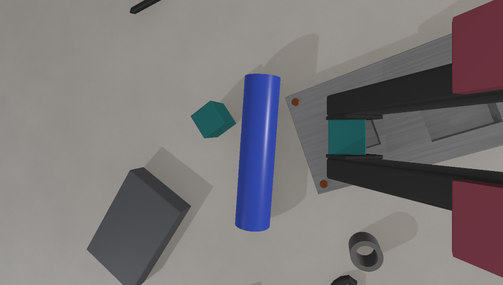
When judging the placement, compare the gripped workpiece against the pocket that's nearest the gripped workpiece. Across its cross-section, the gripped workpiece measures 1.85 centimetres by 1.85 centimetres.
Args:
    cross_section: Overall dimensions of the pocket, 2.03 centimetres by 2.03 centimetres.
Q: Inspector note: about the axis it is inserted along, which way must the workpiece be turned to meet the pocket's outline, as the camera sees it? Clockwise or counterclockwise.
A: counterclockwise

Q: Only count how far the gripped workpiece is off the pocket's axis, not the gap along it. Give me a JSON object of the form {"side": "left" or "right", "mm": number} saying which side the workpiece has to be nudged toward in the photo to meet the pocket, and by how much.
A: {"side": "right", "mm": 8.3}

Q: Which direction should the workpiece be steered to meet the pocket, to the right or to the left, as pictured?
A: It should be steered to the right.

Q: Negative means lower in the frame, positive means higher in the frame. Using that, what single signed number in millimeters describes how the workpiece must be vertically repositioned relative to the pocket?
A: +2.2 mm

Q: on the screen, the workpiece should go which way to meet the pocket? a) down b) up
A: b
